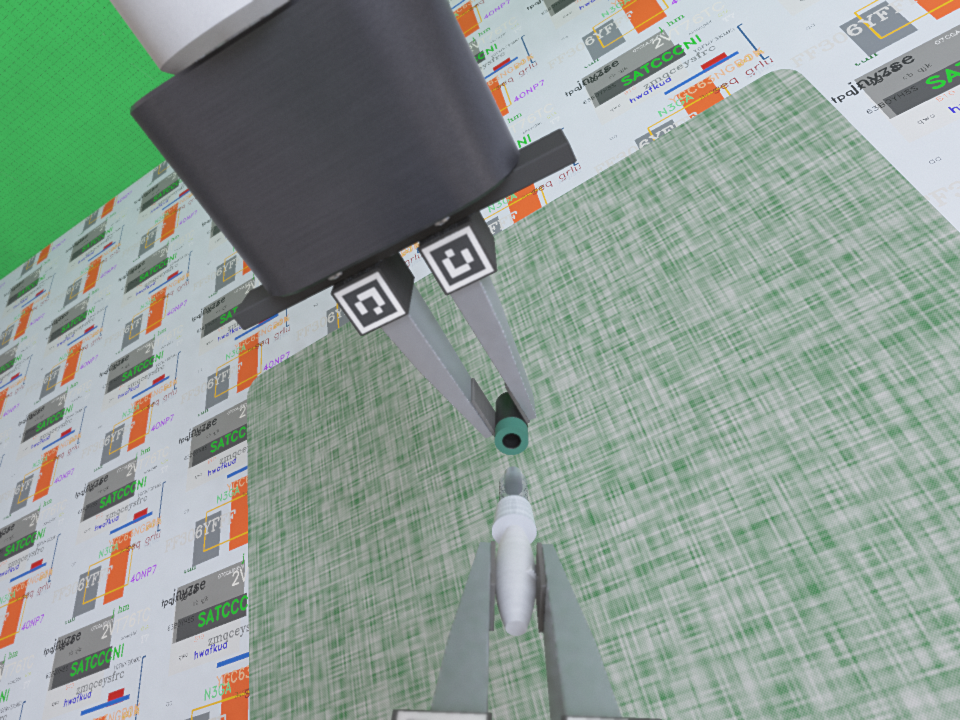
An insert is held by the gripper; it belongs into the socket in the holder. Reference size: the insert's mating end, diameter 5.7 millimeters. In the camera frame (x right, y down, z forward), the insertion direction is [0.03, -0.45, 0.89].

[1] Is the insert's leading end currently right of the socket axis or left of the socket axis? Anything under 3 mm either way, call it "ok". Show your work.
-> Tip at (513, 473), socket at (511, 441)
Gap along the axis ≈ 11.1 mm
Pushed straight in, it lands at (512, 453)
Its miss has a component of 0.7 px right
Scale that way ≈ 2.96 px/mm
Offset = 0.7 / 2.96 = 0.2 mm
Answer: ok
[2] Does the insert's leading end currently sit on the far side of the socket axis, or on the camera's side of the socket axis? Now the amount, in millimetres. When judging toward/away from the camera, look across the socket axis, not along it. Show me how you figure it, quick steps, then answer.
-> Tip at (513, 473), socket at (511, 441)
Gap along the axis ≈ 11.1 mm
Pushed straight in, it lands at (512, 453)
Its miss has a component of 12.3 px away from the camera
Scale that way ≈ 2.46 px/mm
Offset = 12.3 / 2.46 = 5.0 mm
Answer: far side, 5.0 mm
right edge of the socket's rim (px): (520, 440)
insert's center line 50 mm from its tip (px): (515, 593)
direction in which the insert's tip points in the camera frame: [0.03, -0.45, 0.89]
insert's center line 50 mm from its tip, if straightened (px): (515, 593)
